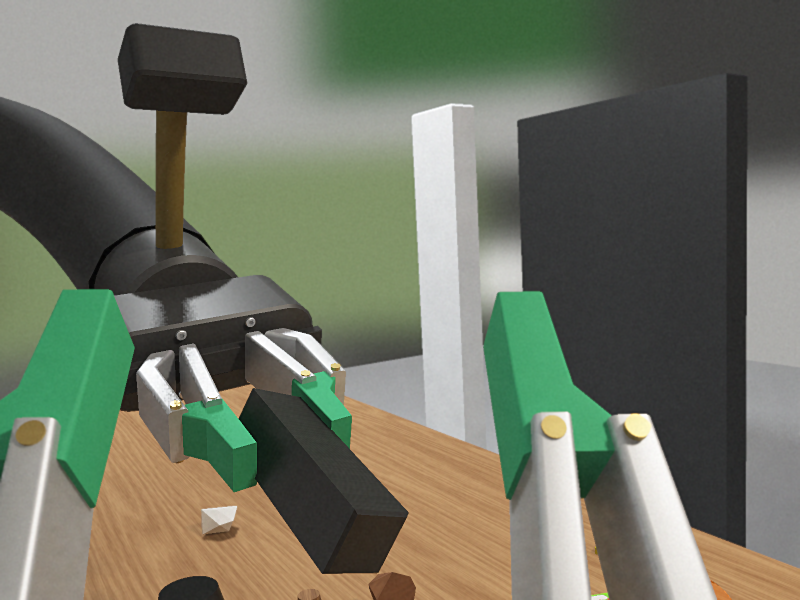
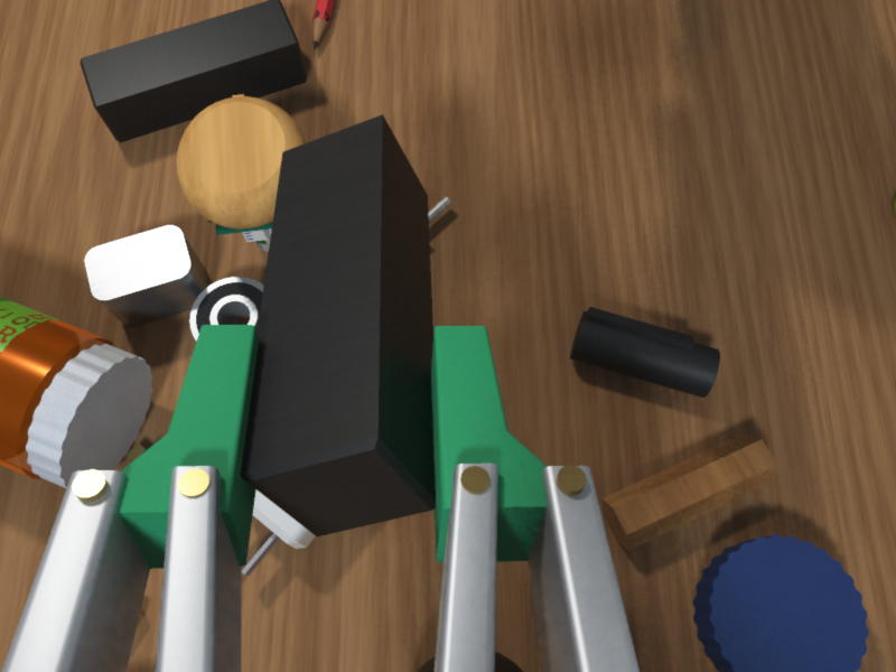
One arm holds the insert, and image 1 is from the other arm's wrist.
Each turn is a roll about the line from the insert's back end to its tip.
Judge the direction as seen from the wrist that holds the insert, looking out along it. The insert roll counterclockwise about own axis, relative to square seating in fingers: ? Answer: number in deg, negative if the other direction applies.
+25

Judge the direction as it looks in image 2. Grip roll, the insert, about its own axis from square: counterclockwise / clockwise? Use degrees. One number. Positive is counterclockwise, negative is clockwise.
+25

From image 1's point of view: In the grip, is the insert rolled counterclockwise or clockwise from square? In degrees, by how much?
clockwise, 25°

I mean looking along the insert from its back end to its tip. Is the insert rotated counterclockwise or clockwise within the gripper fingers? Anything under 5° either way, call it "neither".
counterclockwise
